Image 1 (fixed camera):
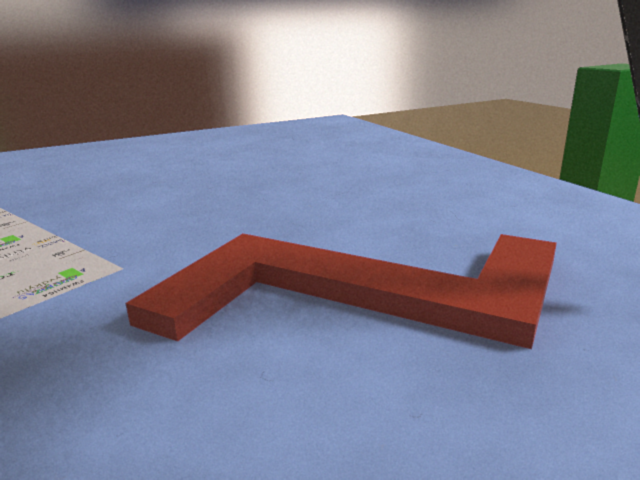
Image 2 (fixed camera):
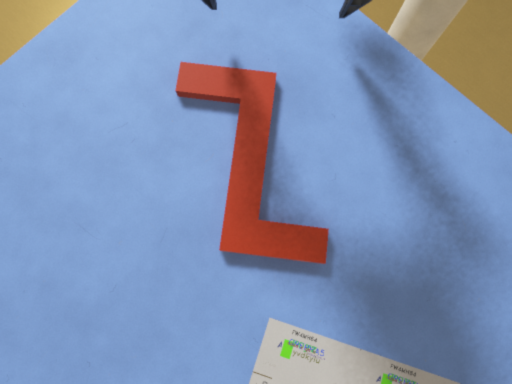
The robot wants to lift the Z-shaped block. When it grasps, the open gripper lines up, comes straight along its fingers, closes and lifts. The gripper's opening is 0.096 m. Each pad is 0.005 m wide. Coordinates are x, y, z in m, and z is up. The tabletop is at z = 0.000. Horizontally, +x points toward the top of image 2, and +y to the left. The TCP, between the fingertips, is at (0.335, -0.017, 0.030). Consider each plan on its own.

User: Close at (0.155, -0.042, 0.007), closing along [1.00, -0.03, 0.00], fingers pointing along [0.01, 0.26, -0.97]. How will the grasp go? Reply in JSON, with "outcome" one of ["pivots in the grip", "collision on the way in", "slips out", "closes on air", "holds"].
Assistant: {"outcome": "holds"}

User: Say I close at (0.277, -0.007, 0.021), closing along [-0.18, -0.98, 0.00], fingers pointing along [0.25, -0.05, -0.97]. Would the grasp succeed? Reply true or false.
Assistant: false

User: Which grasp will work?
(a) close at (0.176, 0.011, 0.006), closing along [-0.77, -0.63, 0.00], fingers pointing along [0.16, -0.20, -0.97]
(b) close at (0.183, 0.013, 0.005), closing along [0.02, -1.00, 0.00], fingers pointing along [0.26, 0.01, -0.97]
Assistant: (b)

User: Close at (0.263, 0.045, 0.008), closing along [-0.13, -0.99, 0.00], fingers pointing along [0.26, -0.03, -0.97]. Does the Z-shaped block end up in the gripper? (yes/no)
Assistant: no

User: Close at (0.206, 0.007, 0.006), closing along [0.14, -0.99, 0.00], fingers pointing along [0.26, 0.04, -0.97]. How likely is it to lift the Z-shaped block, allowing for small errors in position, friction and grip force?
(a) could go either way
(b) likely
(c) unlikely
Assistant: b

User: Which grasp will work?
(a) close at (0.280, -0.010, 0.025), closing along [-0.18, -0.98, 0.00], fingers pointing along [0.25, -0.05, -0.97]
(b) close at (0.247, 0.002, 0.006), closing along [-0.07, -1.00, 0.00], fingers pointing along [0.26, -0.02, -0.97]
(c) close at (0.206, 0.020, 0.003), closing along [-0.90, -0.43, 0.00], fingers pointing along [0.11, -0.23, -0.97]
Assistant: (b)

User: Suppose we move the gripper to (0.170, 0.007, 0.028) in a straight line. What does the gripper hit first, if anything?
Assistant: Nothing

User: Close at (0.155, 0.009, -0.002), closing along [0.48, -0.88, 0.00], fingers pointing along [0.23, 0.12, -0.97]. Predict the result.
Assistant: A finger hits the table on the way in.
